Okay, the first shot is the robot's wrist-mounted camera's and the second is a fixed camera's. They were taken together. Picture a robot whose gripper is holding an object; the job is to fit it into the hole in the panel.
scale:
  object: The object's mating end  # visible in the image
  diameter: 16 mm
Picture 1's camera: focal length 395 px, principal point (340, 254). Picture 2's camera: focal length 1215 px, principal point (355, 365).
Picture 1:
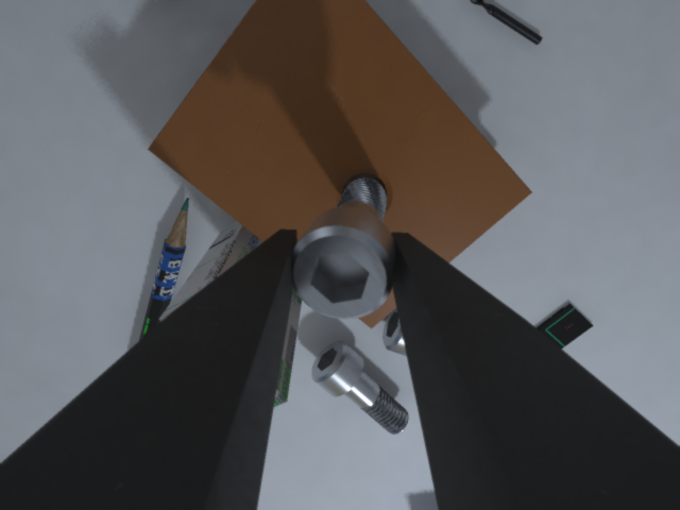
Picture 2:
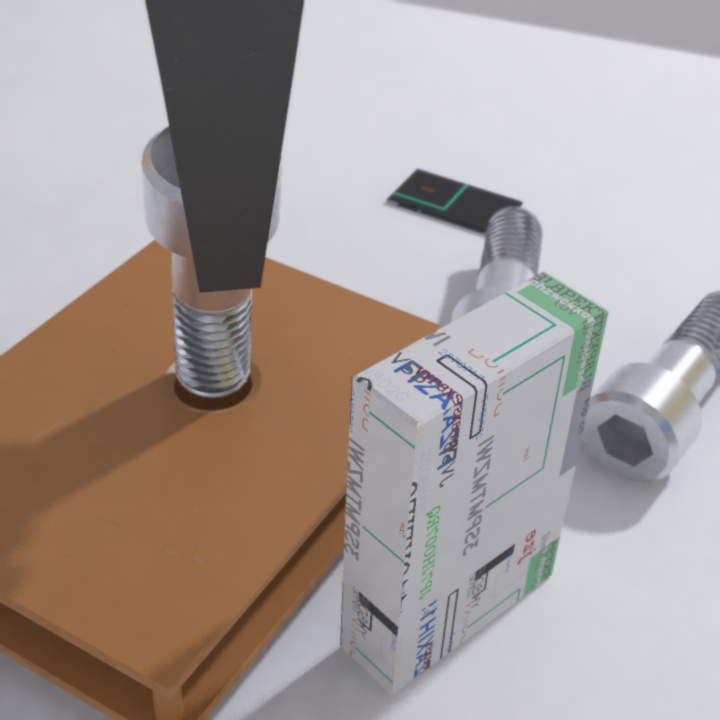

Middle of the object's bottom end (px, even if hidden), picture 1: (365, 198)
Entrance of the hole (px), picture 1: (364, 196)
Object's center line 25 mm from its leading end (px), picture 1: (356, 223)
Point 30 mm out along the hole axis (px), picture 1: (371, 225)
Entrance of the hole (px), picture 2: (212, 380)
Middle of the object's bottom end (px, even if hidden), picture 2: (212, 370)
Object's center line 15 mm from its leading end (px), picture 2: (212, 323)
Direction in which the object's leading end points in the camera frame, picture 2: [-0.09, 0.65, 0.76]
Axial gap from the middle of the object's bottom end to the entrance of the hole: 3 mm
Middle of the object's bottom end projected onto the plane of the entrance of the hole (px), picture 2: (212, 380)
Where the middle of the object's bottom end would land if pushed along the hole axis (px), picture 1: (364, 196)

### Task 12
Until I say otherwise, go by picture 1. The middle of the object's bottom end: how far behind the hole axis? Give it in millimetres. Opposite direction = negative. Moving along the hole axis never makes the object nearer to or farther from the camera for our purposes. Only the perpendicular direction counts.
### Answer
0

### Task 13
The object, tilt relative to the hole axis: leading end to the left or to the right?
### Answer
Right

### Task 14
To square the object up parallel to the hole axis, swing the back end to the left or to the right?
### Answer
Right
